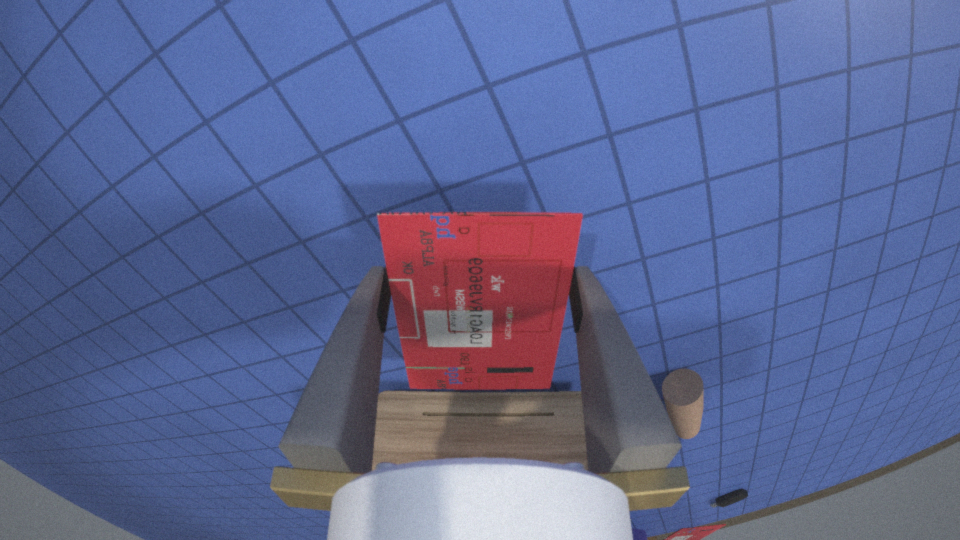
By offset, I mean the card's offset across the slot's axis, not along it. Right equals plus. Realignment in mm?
4 mm

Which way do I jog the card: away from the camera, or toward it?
toward

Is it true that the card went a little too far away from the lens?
Yes

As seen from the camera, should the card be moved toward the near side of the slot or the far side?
near
